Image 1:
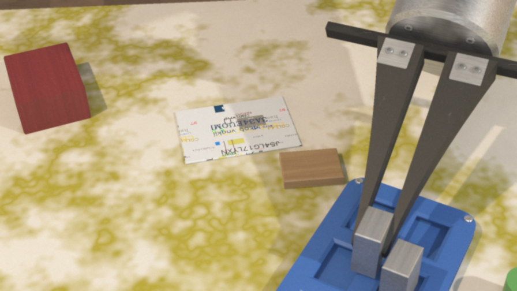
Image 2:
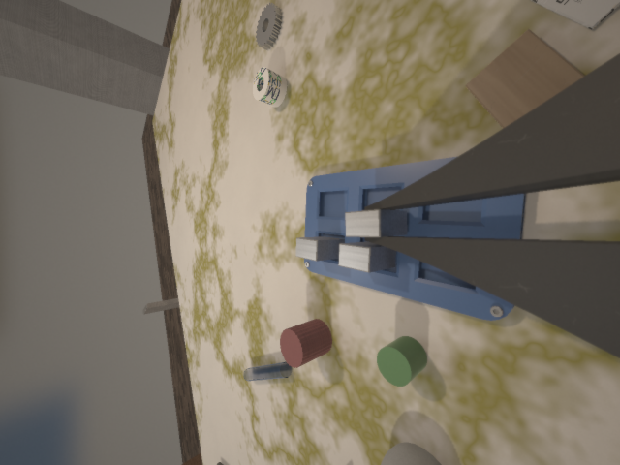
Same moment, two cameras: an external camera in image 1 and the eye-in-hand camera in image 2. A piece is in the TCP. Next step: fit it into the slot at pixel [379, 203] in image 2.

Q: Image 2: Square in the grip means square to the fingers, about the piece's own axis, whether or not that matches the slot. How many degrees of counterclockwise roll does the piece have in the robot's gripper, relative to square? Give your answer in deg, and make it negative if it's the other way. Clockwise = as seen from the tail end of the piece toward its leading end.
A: 0
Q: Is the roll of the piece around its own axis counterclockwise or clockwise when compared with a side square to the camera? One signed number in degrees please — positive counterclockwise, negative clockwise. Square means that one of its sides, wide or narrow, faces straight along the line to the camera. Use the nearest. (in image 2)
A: +1
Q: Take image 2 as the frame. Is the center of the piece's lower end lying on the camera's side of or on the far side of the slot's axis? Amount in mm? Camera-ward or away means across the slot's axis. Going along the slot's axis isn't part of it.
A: camera's side, 9.4 mm
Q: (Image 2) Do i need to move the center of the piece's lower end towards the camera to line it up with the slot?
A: no
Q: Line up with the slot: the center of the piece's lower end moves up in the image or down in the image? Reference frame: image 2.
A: up
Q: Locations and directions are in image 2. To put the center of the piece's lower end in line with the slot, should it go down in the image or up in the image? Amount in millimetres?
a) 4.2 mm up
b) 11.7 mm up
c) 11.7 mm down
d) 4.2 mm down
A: b
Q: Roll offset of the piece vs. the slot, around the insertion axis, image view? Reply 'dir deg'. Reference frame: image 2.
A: ccw 4
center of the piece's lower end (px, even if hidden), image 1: (368, 260)
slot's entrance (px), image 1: (340, 264)
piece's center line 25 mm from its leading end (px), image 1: (373, 228)
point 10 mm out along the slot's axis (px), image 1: (341, 252)
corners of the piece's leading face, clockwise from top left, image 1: (364, 243), (386, 250), (374, 278), (351, 270)
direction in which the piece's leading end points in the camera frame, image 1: [0.00, 0.75, 0.66]
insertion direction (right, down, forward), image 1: [0.02, 0.76, 0.65]
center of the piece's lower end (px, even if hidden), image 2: (390, 223)
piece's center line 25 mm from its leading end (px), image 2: (365, 223)
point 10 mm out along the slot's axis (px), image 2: (370, 201)
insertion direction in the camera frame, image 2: [0.73, -0.01, 0.68]
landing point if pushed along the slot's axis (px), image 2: (391, 223)
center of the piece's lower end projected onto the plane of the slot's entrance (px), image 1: (368, 261)
